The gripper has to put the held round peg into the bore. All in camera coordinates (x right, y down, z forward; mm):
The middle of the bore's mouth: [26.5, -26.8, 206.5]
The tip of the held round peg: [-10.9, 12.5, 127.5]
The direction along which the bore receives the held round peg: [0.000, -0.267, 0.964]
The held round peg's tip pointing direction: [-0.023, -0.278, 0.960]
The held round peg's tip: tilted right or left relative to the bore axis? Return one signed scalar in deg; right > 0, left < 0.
-1

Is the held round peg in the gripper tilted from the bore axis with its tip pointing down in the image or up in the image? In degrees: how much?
up, 1 degree

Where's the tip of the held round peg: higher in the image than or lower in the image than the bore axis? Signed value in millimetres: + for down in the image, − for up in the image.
17

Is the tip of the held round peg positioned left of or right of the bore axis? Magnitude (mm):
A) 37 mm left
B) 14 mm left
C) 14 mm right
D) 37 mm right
A
